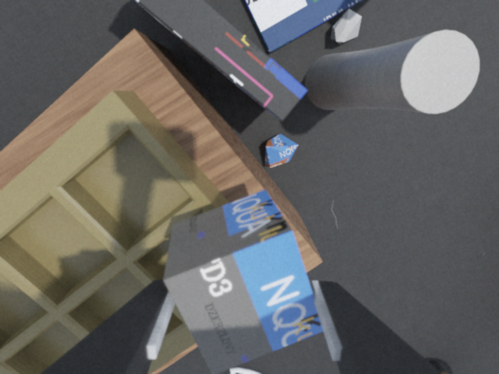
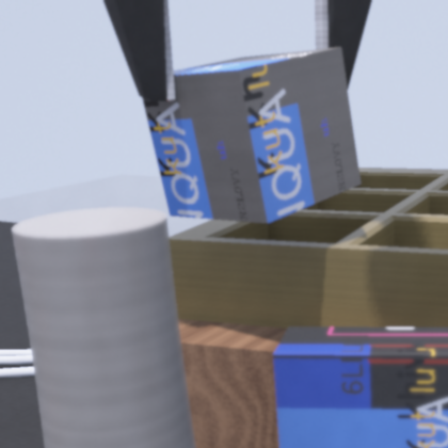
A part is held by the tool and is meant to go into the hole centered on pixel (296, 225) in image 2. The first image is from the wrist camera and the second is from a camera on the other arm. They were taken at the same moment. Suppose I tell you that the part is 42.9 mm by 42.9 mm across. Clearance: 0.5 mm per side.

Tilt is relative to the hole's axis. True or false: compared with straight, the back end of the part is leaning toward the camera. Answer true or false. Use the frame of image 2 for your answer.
true
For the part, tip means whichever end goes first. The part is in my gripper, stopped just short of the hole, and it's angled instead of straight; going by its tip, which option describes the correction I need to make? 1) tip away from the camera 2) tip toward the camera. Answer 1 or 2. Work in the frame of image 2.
2
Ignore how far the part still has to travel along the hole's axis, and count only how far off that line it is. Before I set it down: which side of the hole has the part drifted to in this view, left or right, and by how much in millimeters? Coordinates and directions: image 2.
Left, 9 millimeters
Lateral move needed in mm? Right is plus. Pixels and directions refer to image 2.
9 mm
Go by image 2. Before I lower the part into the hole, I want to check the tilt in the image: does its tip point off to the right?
Yes
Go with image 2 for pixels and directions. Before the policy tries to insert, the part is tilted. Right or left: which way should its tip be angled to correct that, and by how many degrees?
Left, 7 degrees
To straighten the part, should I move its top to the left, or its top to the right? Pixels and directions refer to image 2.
Top to the right
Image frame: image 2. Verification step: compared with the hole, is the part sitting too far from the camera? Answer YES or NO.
NO
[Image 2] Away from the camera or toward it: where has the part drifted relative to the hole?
Toward it
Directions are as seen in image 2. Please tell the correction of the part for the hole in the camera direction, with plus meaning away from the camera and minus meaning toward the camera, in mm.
+26 mm
